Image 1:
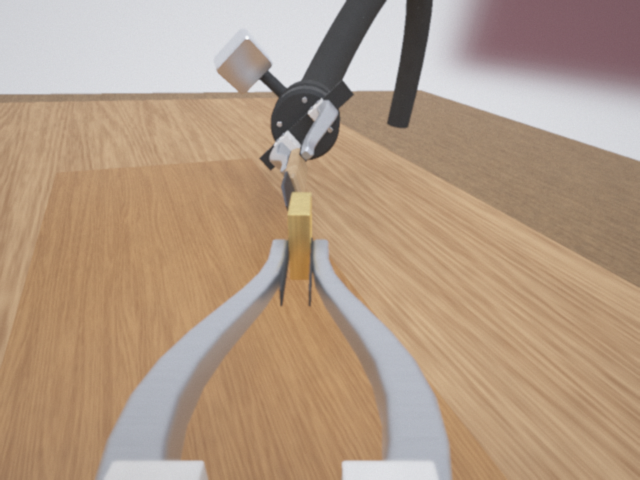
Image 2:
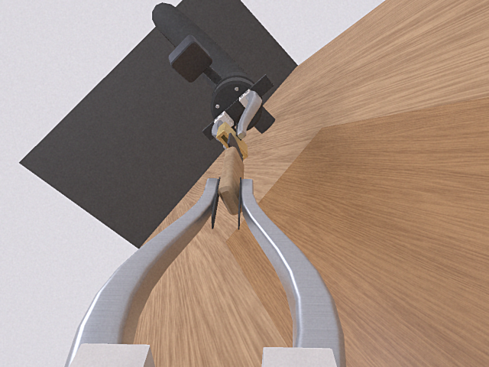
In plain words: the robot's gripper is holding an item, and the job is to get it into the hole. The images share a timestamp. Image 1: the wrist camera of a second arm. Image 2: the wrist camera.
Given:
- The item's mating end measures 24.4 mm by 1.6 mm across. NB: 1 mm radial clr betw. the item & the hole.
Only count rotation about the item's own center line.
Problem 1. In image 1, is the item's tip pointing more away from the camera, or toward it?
Toward
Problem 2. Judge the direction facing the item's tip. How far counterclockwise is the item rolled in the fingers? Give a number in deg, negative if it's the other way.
-24
